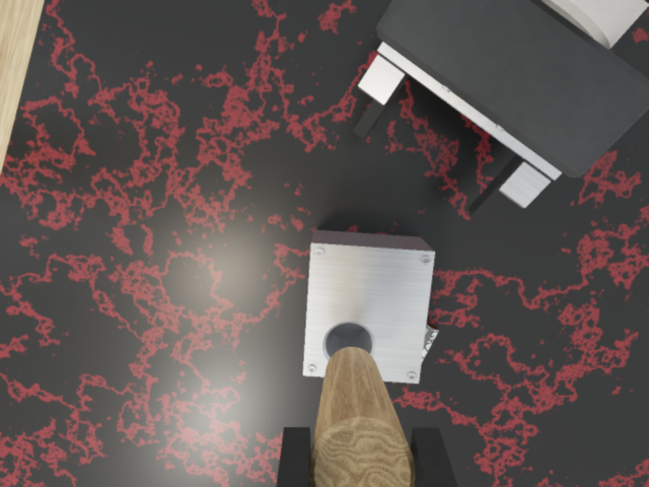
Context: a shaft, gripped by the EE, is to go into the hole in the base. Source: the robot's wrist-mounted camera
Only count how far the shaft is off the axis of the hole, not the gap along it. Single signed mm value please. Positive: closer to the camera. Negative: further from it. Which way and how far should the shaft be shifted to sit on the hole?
-3
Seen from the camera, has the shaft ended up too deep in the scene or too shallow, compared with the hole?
Too shallow
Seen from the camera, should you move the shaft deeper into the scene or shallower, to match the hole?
Deeper
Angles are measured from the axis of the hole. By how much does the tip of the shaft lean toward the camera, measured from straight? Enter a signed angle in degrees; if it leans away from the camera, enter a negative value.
-17°
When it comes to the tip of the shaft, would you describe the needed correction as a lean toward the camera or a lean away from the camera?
Toward
